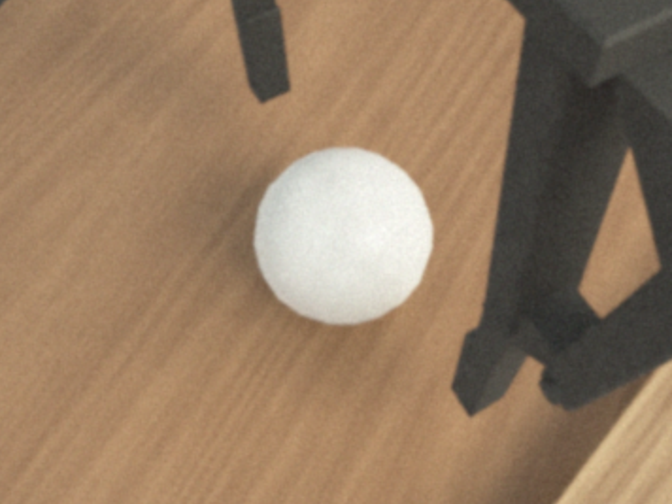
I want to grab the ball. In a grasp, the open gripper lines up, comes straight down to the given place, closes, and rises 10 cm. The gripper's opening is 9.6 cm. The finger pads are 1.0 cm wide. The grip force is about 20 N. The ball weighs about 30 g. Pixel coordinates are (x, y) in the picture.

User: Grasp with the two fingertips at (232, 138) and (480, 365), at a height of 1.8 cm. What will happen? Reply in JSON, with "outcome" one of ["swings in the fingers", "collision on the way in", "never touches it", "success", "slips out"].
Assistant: {"outcome": "success"}
